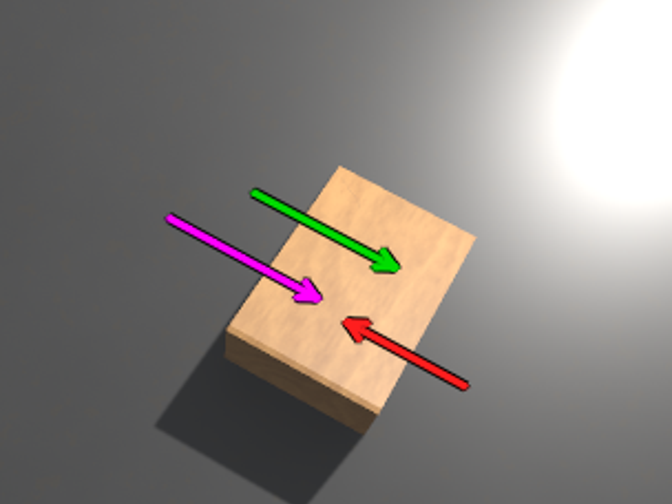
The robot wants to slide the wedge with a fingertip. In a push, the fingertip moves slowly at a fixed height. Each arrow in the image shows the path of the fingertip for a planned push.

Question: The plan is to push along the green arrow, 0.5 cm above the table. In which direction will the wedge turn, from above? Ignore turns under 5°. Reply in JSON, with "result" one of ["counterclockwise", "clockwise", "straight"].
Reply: {"result": "clockwise"}
